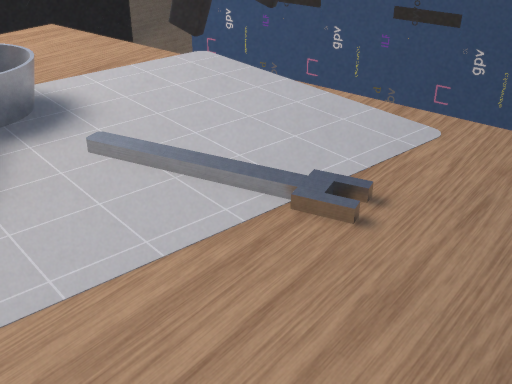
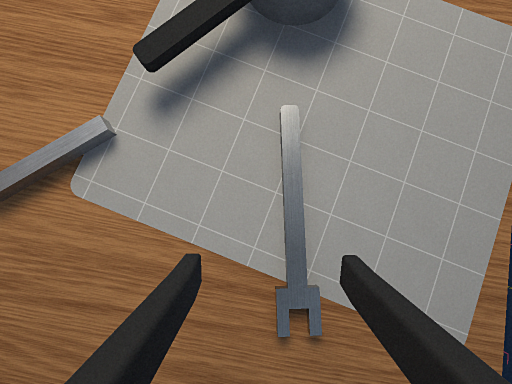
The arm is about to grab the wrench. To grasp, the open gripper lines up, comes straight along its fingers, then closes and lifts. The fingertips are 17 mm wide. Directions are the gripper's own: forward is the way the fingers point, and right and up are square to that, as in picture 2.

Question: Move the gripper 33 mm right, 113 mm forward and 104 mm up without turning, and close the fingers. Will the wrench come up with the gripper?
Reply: No
